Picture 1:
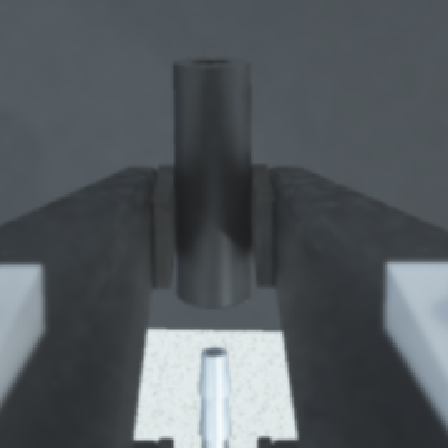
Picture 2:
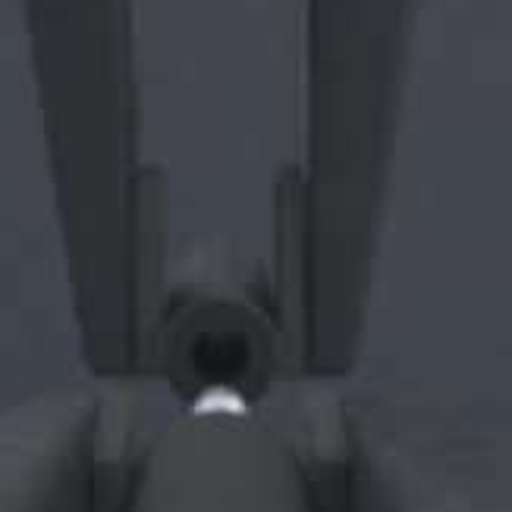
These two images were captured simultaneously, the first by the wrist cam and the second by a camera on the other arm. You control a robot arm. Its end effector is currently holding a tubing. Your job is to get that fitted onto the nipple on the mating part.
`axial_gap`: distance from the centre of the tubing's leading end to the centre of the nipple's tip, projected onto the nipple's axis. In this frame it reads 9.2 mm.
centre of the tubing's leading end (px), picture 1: [214, 295]
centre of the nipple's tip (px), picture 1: [214, 352]
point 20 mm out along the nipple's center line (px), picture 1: [213, 212]
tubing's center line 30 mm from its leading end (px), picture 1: [211, 77]
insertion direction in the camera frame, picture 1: [0.01, 0.99, 0.11]
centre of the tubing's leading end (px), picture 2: [220, 355]
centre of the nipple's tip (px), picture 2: [219, 409]
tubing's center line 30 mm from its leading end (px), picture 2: [220, 294]
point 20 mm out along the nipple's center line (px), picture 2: [219, 358]
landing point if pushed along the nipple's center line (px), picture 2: [220, 378]
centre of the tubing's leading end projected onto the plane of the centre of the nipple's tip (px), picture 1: [214, 360]
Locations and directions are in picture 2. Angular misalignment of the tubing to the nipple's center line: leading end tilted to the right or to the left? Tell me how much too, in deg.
0°
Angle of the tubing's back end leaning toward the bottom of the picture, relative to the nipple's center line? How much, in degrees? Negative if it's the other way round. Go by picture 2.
0
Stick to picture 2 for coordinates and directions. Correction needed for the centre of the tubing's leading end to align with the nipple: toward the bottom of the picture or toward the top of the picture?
down
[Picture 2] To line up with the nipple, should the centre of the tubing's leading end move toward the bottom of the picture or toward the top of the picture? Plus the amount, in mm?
down, 2.6 mm
